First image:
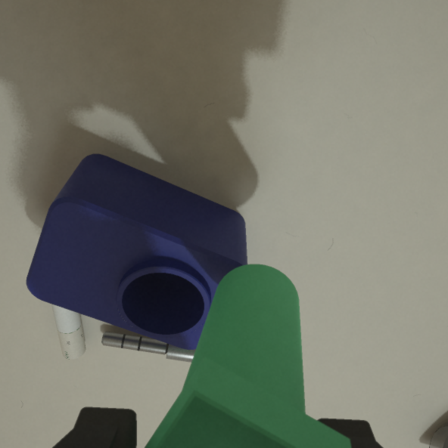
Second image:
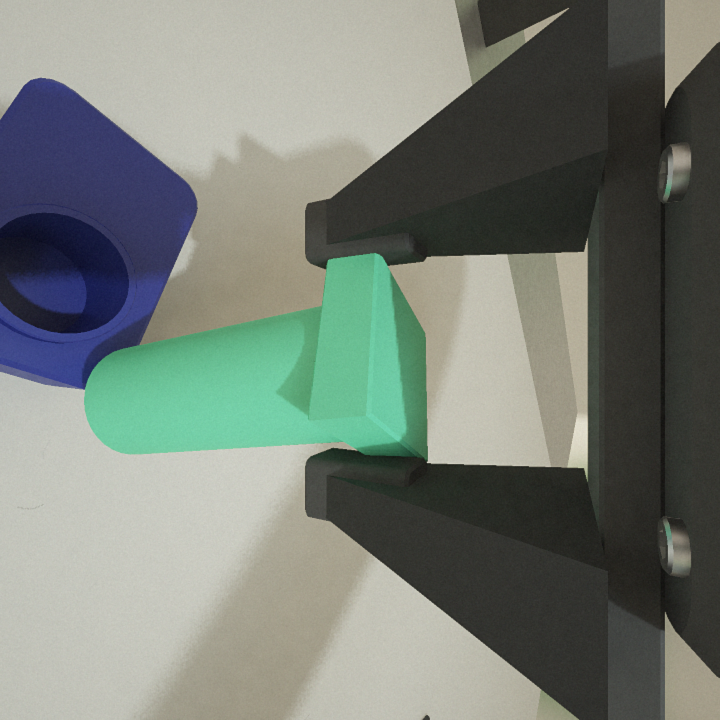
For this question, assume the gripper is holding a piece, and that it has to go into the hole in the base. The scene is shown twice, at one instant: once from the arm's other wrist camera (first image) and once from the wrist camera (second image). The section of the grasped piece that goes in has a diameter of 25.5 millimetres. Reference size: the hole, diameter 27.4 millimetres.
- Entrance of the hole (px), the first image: (163, 305)
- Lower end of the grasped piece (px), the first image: (256, 303)
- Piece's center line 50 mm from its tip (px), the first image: (240, 422)
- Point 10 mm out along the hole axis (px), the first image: (159, 326)
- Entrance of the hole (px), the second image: (65, 274)
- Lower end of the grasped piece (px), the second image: (139, 400)
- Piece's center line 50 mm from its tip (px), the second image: (321, 375)
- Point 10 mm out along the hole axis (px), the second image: (81, 268)
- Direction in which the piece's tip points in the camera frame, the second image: [-0.91, 0.14, 0.39]
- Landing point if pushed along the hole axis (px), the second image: (121, 397)
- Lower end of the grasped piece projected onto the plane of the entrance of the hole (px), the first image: (255, 282)
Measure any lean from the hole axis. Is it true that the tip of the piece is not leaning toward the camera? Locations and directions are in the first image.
Yes
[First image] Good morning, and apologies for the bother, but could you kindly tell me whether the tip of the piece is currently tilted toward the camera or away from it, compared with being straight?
Away
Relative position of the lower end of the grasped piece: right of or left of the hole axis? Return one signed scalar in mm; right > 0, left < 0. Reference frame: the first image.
+29.3
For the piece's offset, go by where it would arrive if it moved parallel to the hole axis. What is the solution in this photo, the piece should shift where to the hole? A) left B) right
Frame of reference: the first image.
A
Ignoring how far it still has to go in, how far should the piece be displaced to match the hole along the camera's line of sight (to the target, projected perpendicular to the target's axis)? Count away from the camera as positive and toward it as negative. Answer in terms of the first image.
+12.1 mm
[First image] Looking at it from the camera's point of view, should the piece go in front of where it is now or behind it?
behind
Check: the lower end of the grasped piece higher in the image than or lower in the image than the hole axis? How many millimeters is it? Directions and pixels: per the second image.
Lower, 30.7 mm
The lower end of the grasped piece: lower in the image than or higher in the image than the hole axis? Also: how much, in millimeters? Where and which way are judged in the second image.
Lower, 30.7 mm
